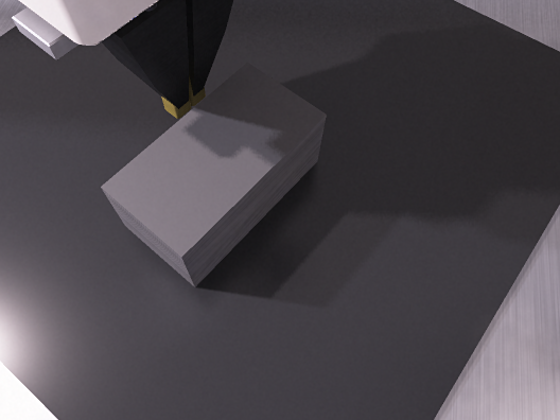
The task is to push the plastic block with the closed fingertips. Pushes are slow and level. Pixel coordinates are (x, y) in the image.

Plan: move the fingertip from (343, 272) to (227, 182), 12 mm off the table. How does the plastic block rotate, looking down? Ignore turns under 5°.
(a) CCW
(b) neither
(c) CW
b
